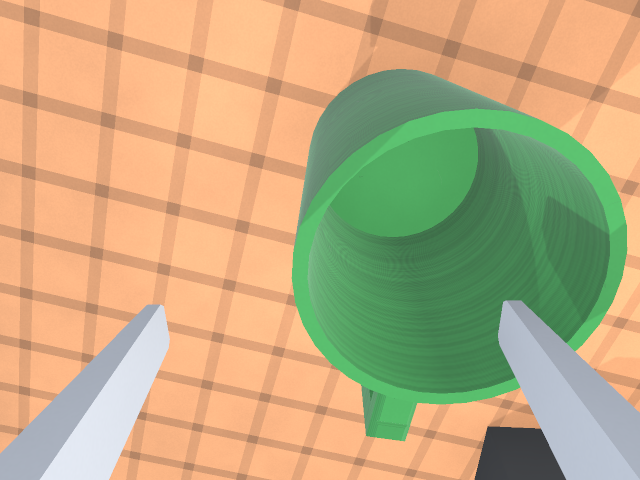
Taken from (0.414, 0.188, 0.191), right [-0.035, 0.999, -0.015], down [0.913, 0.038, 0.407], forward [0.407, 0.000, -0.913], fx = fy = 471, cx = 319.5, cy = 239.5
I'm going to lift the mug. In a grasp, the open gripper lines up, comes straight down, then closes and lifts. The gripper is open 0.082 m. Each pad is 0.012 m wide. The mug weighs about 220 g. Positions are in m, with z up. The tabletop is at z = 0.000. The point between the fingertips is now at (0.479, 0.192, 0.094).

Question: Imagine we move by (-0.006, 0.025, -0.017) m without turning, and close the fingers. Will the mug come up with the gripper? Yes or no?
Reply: Yes

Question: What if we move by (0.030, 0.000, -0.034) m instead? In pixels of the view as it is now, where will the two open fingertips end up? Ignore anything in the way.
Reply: (206, 338) and (449, 335)

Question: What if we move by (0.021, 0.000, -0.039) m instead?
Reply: (208, 310) and (450, 307)

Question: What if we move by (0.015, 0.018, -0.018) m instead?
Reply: (251, 333) and (530, 330)

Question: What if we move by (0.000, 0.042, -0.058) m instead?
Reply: (334, 236) and (565, 232)

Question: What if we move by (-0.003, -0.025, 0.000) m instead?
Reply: (65, 309) and (401, 305)

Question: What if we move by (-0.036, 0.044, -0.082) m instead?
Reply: (343, 123) and (564, 119)

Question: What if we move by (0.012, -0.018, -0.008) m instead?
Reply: (114, 341) and (414, 338)

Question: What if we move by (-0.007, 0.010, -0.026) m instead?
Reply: (226, 254) and (509, 250)
